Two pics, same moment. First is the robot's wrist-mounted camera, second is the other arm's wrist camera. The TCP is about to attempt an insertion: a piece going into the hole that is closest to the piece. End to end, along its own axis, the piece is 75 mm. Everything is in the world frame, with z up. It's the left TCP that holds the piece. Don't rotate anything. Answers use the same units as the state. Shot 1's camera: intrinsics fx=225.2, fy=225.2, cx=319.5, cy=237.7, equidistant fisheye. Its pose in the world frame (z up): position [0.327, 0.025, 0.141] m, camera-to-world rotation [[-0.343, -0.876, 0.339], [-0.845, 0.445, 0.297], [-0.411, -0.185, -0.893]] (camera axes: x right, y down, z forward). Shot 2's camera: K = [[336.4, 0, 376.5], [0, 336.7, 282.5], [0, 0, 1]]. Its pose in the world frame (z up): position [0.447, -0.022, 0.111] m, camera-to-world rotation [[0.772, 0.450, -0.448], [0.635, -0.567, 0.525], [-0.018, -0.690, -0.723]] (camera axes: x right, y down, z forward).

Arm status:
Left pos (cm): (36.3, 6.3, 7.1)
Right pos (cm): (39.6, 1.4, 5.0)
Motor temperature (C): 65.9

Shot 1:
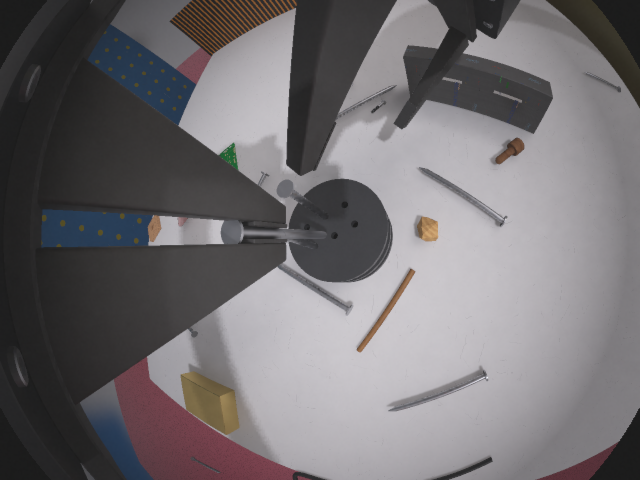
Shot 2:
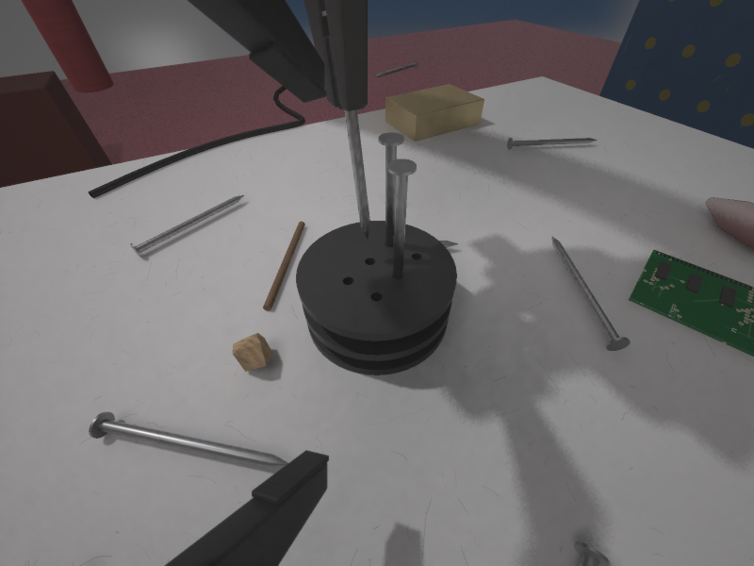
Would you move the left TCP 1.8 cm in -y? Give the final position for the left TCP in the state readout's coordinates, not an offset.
(36.3, 4.5, 7.1)
